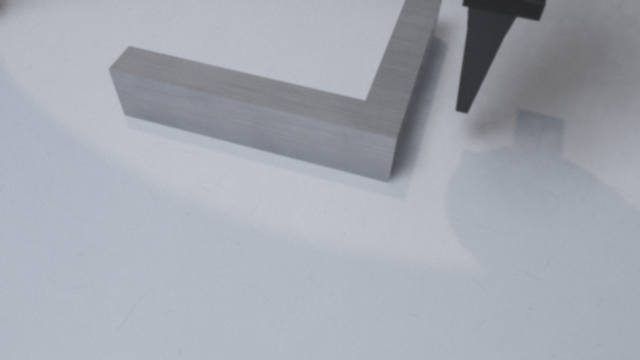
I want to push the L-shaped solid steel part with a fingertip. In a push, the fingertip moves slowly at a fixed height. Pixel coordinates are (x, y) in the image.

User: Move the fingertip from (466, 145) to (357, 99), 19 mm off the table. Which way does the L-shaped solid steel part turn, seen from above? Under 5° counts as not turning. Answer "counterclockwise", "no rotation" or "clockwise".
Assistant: no rotation
